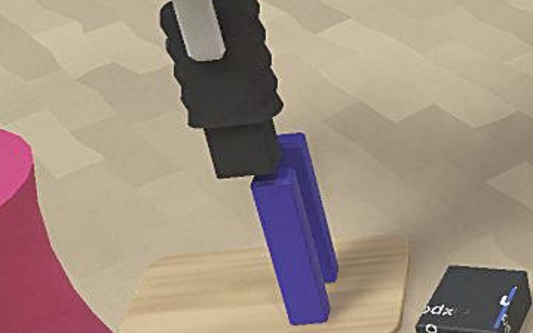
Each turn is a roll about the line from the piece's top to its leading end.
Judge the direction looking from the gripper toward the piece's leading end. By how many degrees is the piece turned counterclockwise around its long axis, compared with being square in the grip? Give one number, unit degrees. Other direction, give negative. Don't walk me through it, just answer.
0.0
